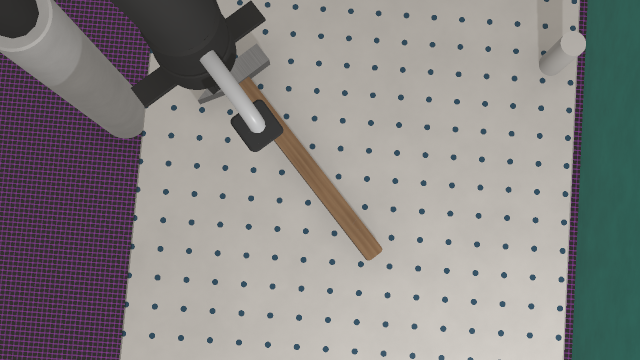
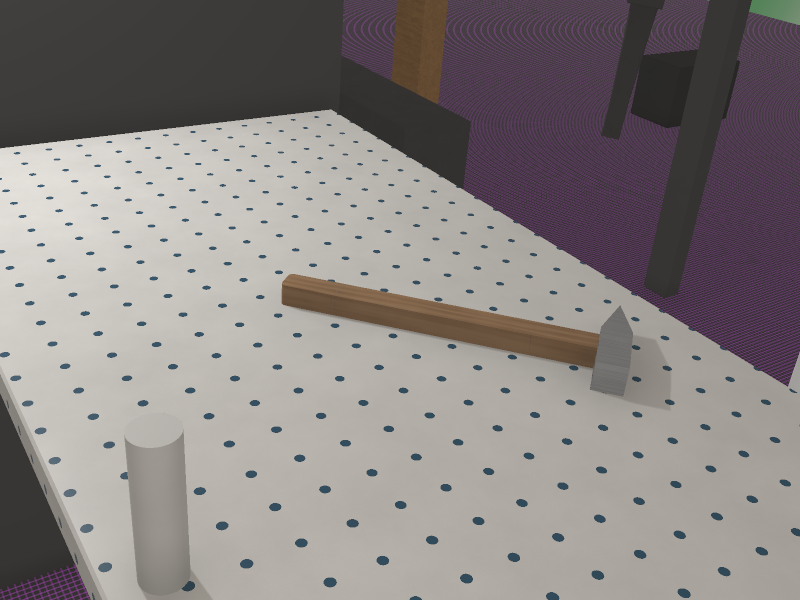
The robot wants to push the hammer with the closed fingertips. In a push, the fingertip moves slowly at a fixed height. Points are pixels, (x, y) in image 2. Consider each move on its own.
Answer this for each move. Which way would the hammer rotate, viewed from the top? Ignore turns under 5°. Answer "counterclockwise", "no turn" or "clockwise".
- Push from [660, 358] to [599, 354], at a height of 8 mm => no turn
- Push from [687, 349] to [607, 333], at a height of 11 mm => counterclockwise
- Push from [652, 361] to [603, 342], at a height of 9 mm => counterclockwise
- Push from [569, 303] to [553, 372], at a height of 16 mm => counterclockwise
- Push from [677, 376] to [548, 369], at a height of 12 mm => clockwise
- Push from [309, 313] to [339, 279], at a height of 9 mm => clockwise
